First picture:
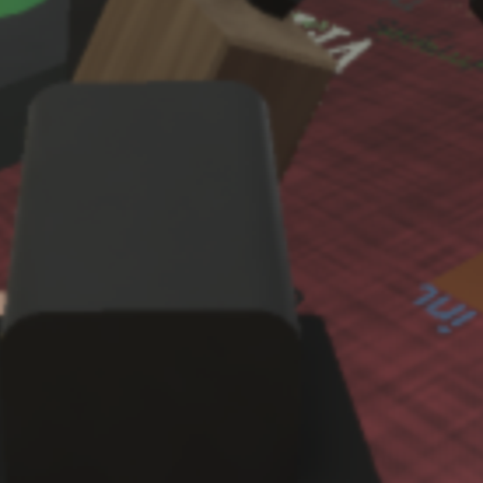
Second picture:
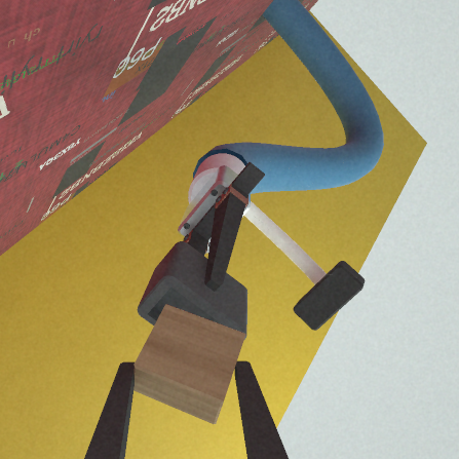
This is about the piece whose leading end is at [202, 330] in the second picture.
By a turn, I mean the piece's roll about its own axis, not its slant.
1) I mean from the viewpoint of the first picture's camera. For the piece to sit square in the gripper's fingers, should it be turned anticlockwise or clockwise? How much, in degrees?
clockwise, 7°

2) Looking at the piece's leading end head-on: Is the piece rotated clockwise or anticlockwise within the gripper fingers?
anticlockwise
